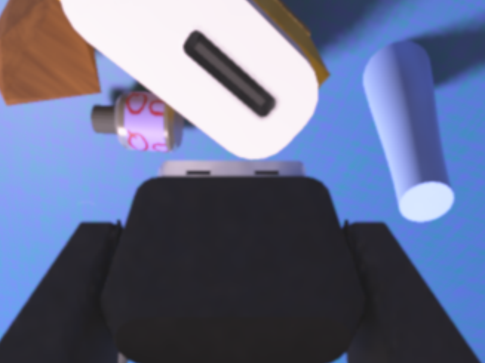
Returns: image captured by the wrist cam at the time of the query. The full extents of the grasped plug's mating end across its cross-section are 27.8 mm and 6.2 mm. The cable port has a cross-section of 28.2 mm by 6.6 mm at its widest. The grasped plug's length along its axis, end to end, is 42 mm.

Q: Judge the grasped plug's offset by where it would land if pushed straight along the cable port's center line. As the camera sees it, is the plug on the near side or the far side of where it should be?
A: the far side

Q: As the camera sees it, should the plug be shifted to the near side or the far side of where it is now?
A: the near side

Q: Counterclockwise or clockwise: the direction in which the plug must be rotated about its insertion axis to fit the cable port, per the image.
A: clockwise

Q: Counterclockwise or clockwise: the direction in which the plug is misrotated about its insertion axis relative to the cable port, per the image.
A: counterclockwise
